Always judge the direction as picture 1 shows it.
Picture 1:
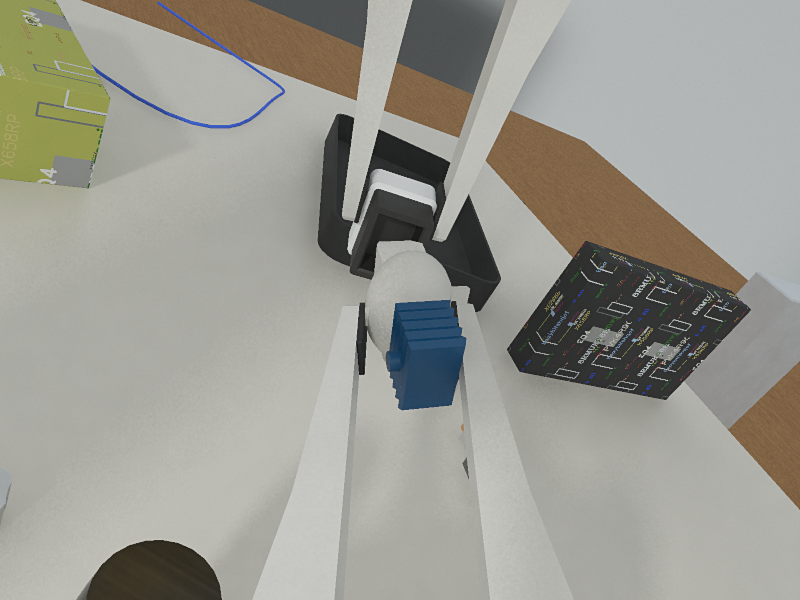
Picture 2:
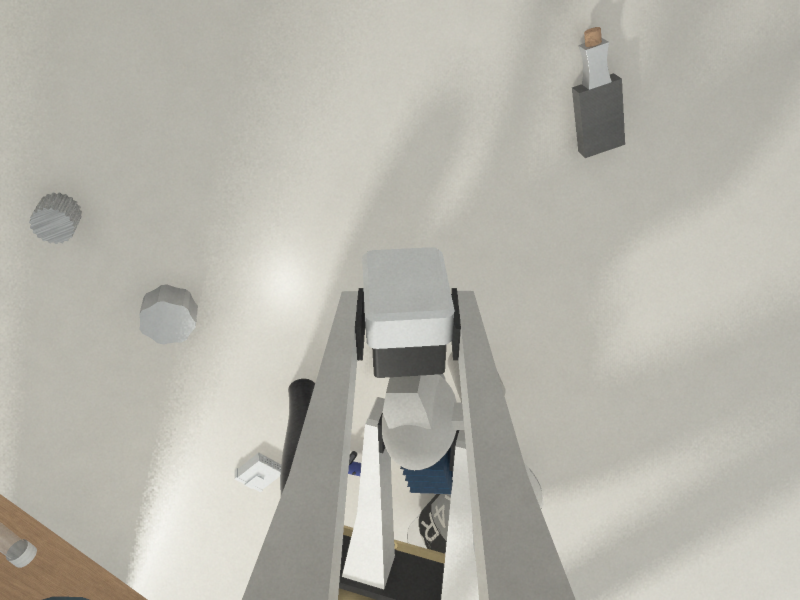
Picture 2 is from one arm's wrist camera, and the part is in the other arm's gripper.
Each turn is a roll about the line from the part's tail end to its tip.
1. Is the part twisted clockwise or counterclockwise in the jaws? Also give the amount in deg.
7 deg clockwise
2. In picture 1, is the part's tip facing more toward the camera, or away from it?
away
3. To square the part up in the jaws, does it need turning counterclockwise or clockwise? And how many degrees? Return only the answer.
7 deg counterclockwise
